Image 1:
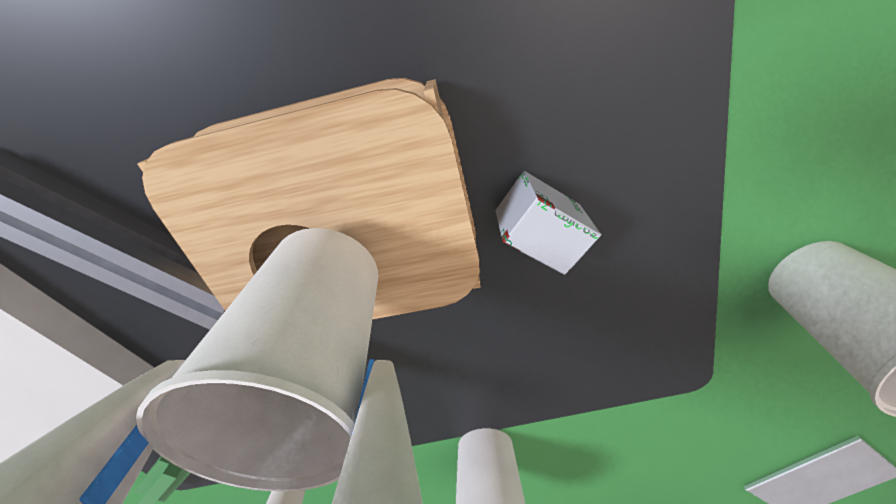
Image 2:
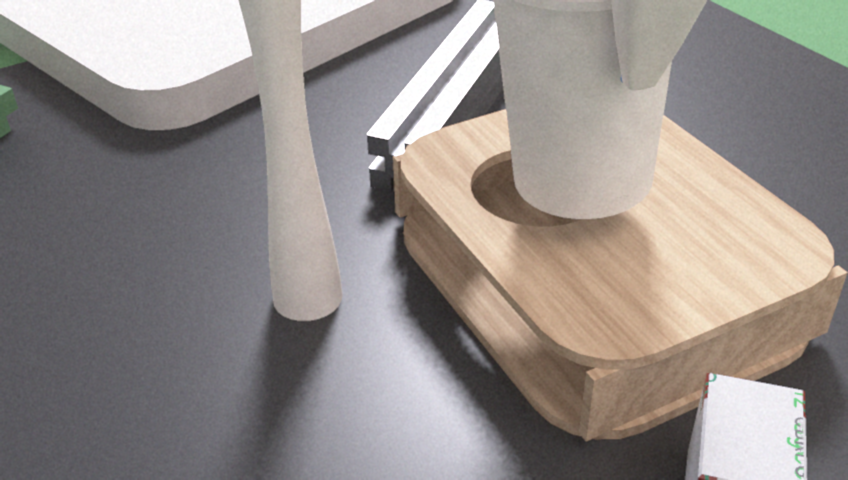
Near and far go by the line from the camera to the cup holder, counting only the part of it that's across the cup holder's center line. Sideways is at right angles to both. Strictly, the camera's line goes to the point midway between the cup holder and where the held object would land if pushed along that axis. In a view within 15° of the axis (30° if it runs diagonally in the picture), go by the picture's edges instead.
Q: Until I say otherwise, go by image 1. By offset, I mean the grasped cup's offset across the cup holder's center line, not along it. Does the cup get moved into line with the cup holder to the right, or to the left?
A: left
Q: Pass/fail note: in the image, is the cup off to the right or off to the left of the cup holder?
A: Off to the right
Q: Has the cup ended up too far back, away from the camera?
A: No
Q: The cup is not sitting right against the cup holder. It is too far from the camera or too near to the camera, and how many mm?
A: Too near to the camera, by 13.1 mm.
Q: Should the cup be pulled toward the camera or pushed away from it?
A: pushed
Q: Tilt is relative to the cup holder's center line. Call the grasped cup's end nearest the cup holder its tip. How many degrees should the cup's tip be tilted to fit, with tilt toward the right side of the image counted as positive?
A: 2°
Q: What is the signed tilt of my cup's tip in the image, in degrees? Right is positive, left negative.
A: -2°
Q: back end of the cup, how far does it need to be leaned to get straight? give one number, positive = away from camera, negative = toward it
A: -4°
